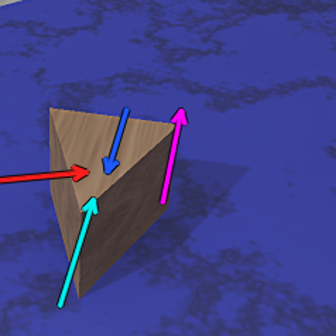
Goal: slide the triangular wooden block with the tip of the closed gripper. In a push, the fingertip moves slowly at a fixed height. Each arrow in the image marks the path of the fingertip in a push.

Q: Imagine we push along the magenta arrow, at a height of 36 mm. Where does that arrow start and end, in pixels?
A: From (162, 202) to (181, 110)

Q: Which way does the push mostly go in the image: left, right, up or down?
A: up

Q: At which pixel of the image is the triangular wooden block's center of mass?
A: (101, 189)

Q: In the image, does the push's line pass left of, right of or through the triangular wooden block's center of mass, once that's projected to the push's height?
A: Right of it

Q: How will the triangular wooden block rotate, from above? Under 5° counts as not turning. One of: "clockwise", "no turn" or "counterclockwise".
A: counterclockwise
